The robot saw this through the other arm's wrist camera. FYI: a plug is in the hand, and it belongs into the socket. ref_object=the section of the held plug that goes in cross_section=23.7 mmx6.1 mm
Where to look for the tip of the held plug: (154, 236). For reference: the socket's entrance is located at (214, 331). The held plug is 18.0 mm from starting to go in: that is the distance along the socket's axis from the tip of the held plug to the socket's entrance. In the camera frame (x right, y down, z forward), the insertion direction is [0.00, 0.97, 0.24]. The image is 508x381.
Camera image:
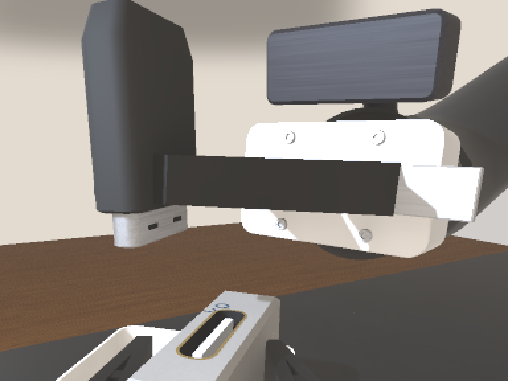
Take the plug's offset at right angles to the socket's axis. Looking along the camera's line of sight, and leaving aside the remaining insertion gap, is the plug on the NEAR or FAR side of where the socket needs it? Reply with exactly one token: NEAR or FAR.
FAR

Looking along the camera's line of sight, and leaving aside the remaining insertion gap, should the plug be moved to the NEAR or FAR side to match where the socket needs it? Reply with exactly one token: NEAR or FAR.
NEAR

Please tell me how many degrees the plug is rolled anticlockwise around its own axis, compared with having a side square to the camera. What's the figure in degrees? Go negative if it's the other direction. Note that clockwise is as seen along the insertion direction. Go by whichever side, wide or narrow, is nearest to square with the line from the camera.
-31.5

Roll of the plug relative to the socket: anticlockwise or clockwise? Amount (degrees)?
2.6 deg clockwise

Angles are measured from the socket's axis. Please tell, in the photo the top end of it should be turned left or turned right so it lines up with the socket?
right

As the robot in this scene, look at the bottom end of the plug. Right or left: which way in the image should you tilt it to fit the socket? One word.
left

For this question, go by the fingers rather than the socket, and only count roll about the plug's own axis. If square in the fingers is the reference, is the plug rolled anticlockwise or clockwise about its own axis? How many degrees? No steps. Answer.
14.8 deg anticlockwise

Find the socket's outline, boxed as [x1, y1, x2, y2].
[179, 310, 243, 358]

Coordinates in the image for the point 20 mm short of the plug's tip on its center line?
(148, 142)

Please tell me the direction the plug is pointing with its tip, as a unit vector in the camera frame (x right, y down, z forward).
[0.03, 0.97, 0.23]

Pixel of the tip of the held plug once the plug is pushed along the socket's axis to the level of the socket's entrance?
(156, 313)

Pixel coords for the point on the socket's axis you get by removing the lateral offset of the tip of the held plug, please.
(215, 246)

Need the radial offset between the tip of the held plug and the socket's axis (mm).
16.1
